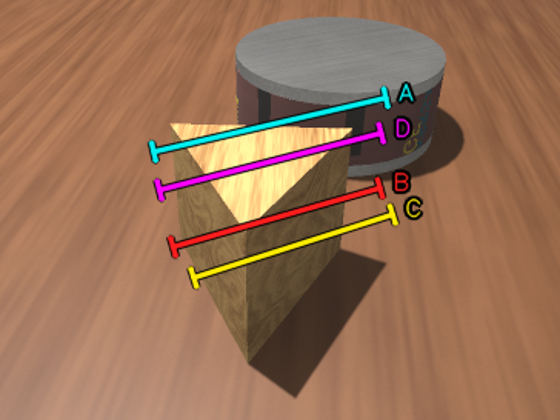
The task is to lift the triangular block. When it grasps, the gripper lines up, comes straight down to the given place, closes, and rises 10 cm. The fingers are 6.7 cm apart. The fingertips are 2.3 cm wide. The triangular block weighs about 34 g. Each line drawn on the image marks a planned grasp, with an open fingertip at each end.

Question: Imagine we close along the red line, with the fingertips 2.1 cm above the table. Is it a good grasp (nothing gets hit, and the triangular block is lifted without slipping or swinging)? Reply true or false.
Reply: true
